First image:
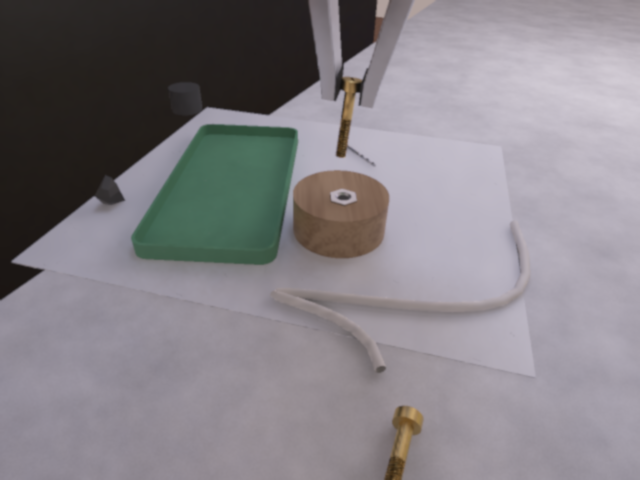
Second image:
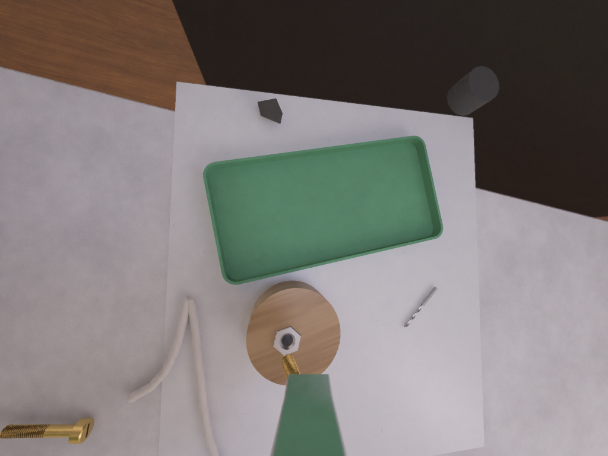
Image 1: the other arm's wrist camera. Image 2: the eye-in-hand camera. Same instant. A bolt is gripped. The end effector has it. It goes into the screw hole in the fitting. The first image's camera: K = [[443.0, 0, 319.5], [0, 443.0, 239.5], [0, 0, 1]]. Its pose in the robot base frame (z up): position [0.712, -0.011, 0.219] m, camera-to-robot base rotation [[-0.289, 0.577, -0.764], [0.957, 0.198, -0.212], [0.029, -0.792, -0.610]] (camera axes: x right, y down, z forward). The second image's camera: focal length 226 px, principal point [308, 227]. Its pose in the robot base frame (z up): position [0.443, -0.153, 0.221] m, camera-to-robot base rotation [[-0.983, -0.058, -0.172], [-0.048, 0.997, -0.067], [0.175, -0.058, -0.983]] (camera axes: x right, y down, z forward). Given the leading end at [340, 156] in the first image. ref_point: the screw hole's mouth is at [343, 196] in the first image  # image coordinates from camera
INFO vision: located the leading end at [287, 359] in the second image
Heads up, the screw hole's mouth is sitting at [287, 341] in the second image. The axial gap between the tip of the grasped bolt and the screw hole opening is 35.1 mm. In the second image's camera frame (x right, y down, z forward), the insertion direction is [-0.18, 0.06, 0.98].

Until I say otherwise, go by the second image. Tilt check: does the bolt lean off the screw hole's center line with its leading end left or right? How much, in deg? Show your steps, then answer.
Leading end at [287, 359]
10 mm back along its center line: [290, 369]
If it were straight, that would be at [288, 368]
The difference has a component of 2.0 px right
At about 1.72 px/mm, that's 2.0 / 1.72 = 1.2 mm
Its rear end leans asin(1.2 / 10) = 7° that way, so its leading end points left
Answer: 7 deg left
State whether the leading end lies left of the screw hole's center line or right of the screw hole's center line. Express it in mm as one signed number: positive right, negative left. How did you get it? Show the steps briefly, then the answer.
Leading end at [287, 359], screw hole at [287, 341]
Gap along the axis ≈ 35.1 mm
Pushed straight in, it lands at [283, 336]
Its miss has a component of 2.8 px left
Scale that way ≈ 1.29 px/mm
Offset = 2.8 / 1.29 = 2.2 mm
Answer: -2.2
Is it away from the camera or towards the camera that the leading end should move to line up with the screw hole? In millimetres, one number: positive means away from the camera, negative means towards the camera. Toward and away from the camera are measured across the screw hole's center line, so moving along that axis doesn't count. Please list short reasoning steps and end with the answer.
The second image: leading end at [287, 359], screw hole at [287, 341]
The first image: leading end at [340, 156], screw hole at [343, 196]
Let g be the gap along the axis, d the offset away from the second image's camera, and s the offset to the right in the second image
s ≈ -2.2 mm
In the second image it looks 10.3 mm out along the axis: 0.4 g + 0.91 d + 0.01 s = 10.3
In the first image it looks 28.6 mm out along the axis: 0.85 g + 0.01 d + 0.53 s = 28.6
Solving: g = 35.1 mm, d = -4.1 mm
Answer: 4.1
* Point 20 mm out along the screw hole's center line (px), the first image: [344, 173]
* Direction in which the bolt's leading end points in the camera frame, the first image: [-0.12, 0.85, 0.52]
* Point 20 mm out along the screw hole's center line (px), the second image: [289, 353]
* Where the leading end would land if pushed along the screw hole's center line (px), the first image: [337, 197]
